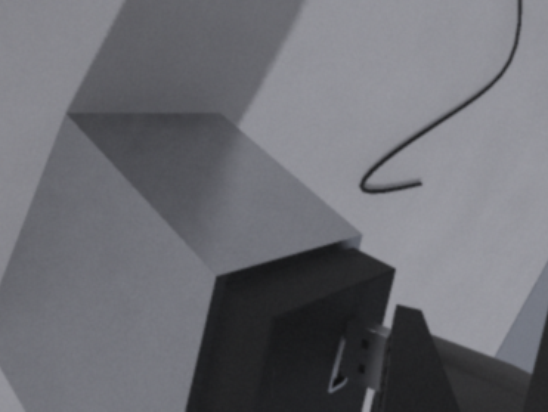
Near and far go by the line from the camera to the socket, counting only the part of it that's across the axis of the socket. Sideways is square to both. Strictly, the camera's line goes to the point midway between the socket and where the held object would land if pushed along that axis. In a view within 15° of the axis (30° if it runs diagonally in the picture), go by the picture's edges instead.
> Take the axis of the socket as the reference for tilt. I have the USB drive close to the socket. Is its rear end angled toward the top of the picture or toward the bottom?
Top
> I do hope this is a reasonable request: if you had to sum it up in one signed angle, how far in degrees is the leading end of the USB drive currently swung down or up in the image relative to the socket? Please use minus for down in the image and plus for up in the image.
-7°
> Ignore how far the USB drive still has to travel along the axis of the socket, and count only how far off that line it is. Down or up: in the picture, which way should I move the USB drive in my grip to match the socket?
down
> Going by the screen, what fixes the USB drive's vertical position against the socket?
Bring it lower
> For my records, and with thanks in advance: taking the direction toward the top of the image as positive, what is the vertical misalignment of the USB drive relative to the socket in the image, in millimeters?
+3.0 mm
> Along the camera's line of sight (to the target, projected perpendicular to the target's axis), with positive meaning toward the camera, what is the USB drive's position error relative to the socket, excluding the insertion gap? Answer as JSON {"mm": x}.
{"mm": 3.0}
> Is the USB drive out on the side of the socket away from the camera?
No
